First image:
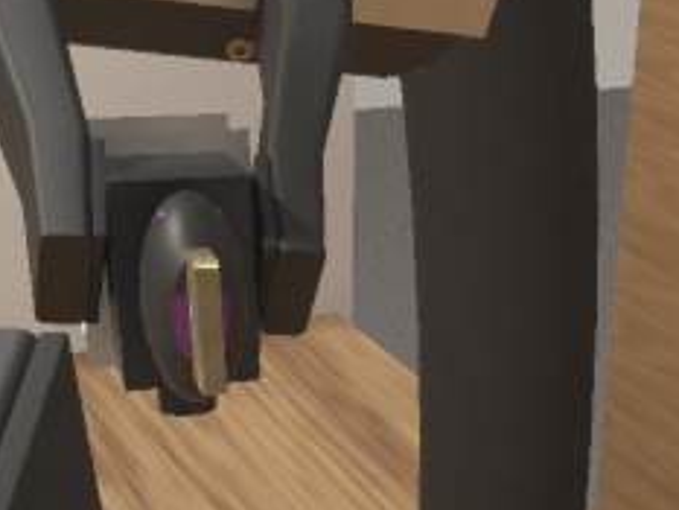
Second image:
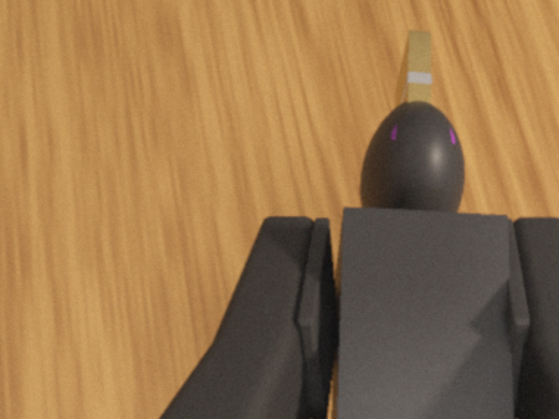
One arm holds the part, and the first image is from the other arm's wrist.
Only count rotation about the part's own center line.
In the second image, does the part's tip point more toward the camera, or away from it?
away
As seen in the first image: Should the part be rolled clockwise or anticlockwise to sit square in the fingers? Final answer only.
clockwise
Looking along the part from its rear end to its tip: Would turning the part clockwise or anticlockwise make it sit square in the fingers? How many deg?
7.5° anticlockwise
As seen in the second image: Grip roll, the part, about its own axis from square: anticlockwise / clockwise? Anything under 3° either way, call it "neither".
clockwise
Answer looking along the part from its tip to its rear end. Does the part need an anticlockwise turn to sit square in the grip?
no
